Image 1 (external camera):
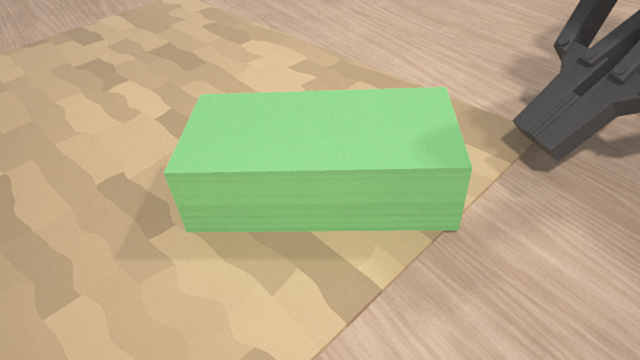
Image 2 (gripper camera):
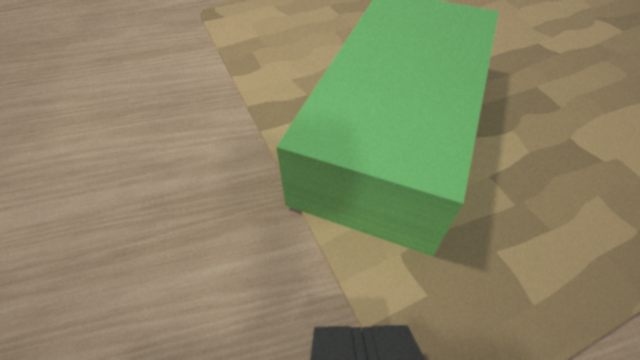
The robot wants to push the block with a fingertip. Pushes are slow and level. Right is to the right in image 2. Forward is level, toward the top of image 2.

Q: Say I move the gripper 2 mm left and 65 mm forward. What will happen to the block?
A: It slides, and turns clockwise by about 5° (seen from above).

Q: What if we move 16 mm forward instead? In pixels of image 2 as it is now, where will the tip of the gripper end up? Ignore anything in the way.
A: [356, 283]
